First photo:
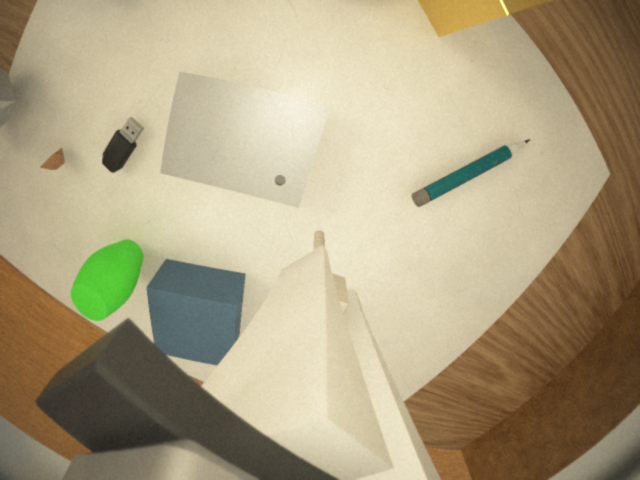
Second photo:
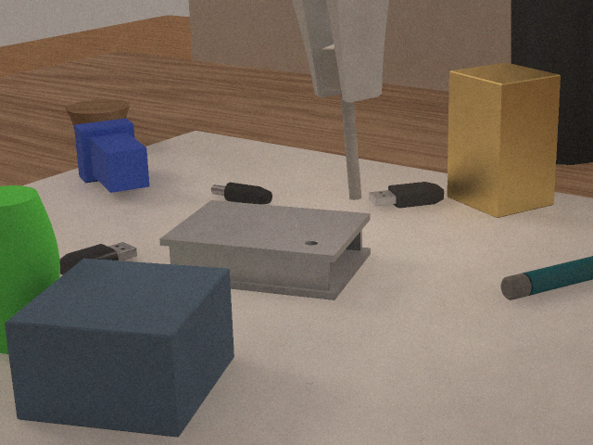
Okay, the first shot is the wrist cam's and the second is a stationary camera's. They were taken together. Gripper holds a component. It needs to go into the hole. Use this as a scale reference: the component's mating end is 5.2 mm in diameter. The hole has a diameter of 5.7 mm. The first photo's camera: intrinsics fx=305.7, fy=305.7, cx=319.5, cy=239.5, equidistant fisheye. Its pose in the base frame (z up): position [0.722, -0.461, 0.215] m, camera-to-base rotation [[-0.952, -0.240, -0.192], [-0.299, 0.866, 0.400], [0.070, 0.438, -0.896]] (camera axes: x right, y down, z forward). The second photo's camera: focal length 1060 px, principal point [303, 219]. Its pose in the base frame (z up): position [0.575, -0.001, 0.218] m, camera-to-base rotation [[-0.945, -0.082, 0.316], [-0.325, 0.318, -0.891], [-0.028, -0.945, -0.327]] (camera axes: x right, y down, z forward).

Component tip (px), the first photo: [319, 235]
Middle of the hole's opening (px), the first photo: [280, 180]
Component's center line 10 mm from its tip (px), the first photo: [319, 243]
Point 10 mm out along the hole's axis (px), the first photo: [279, 185]
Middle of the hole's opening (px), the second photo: [311, 242]
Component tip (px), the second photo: [355, 198]
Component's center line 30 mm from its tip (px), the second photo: [349, 127]
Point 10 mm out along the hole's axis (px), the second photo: [311, 221]
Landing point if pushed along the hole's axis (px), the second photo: [356, 259]
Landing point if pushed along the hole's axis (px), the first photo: [316, 214]
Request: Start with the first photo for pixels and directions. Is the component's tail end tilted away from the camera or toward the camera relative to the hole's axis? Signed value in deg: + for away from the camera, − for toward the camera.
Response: -3
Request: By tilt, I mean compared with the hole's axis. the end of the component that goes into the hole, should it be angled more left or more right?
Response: left
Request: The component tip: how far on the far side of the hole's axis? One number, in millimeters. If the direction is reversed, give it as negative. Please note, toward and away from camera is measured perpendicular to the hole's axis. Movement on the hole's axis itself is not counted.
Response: 20.4
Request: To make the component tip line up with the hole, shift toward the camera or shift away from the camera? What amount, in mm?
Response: Toward, 20.4 mm
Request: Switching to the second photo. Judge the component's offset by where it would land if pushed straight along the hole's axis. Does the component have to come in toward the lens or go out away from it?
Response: out
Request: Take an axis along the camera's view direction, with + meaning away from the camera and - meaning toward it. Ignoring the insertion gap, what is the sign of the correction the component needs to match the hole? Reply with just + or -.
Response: +
